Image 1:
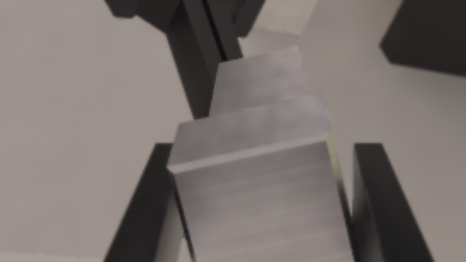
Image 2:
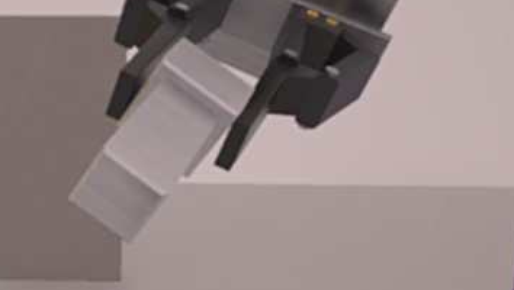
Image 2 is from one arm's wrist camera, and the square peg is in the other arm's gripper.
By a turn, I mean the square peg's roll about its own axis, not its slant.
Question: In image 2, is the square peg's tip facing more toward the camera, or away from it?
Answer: Toward
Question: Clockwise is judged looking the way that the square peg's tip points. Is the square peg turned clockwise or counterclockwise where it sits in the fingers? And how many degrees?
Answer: 13° counterclockwise
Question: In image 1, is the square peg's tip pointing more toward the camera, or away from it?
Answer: Away
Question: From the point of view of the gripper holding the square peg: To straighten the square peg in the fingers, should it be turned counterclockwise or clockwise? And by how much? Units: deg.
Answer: 13° clockwise
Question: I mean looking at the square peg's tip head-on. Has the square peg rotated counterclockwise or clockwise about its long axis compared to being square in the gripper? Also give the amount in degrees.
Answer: 13° clockwise
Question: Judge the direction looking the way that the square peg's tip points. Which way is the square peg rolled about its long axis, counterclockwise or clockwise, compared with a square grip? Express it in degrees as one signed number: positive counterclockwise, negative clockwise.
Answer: 13
